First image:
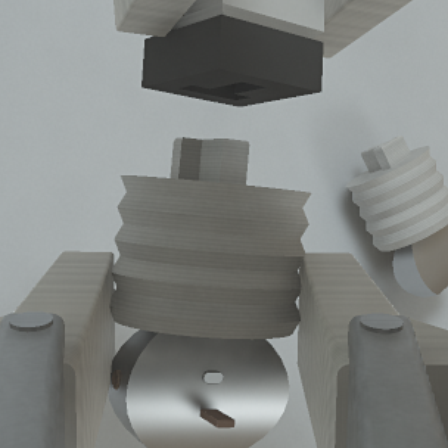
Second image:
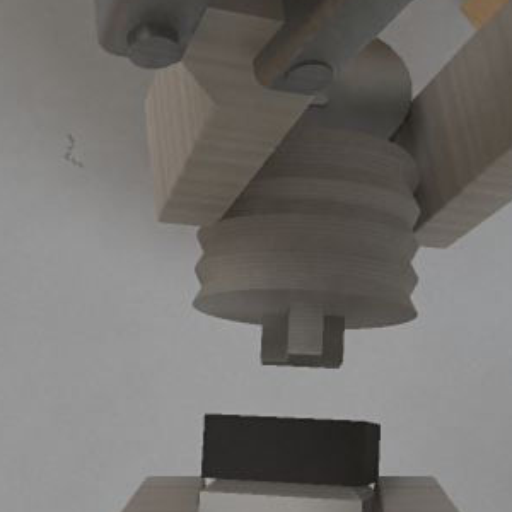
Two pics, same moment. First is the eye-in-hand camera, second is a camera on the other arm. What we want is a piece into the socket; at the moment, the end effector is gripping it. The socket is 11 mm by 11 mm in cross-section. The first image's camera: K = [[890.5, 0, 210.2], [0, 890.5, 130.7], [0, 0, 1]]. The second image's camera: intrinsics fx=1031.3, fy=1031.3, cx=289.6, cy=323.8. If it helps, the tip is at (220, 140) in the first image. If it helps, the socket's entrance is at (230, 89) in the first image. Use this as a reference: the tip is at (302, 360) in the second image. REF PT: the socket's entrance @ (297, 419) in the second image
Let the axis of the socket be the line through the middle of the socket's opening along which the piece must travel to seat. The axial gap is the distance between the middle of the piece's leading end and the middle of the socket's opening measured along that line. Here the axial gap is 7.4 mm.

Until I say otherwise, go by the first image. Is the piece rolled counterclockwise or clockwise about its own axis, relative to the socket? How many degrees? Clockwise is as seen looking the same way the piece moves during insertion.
counterclockwise, 13 degrees
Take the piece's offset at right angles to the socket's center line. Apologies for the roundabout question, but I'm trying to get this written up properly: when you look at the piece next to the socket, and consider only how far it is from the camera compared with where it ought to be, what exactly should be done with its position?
Move it closer to the camera
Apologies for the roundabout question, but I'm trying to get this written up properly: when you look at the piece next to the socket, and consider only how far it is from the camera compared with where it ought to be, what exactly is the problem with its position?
It's too far from the camera
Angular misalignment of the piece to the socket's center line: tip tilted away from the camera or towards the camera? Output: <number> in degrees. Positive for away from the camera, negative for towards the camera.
-4
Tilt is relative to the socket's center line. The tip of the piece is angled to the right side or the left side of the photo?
It is angled to the right side.
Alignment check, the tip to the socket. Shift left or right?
right
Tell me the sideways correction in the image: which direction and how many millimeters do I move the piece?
Right, 1 mm
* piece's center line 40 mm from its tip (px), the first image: (195, 418)
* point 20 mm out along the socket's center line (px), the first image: (223, 226)
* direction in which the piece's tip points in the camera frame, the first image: [0.09, -0.99, 0.08]
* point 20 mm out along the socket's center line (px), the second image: (305, 260)
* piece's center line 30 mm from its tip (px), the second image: (312, 136)
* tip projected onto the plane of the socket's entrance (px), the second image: (299, 419)
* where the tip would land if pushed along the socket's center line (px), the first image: (223, 91)
